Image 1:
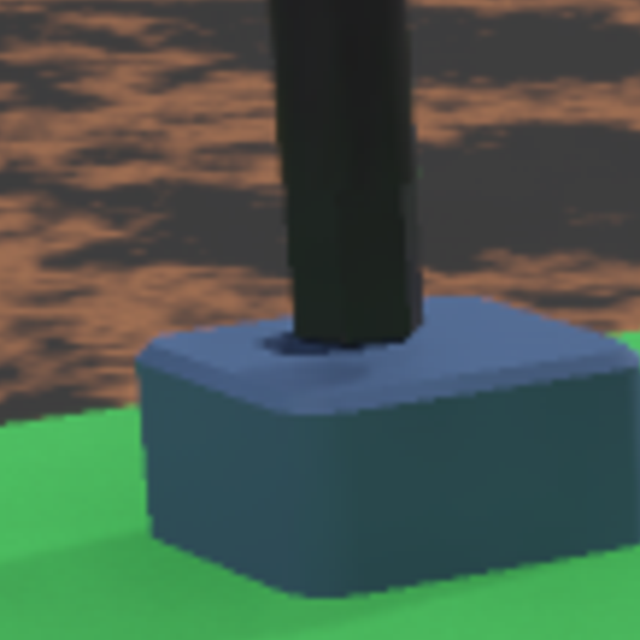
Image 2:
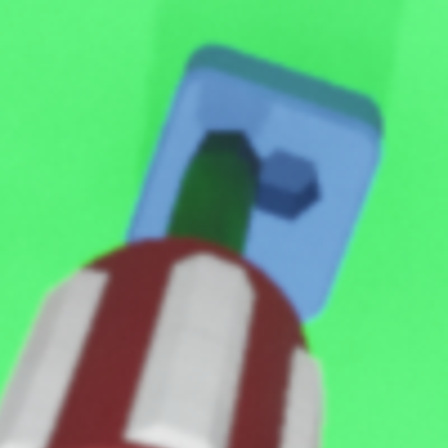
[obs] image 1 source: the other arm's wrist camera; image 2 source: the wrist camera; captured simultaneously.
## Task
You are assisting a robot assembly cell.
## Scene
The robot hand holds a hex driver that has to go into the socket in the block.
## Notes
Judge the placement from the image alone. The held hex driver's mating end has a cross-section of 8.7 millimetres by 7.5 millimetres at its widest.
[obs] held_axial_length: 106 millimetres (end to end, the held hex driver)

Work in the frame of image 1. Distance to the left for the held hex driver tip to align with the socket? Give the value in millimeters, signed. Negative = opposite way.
2.4

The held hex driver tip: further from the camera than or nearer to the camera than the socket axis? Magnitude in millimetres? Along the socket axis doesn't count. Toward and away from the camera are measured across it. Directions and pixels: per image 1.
7.3 mm nearer

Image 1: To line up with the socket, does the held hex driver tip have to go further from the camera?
yes

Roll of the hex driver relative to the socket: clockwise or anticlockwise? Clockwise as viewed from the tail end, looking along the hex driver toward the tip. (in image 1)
anticlockwise
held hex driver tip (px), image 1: [360, 337]
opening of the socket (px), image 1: [323, 341]
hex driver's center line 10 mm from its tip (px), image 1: [349, 179]
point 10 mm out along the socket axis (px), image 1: [312, 187]
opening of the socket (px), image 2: [284, 185]
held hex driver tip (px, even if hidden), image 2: [225, 159]
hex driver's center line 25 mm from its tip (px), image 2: [206, 234]
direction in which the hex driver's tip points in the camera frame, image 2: [0.00, -0.26, 0.97]
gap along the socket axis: 1.6 mm
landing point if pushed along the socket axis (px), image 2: [227, 155]
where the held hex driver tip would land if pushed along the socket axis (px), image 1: [362, 362]
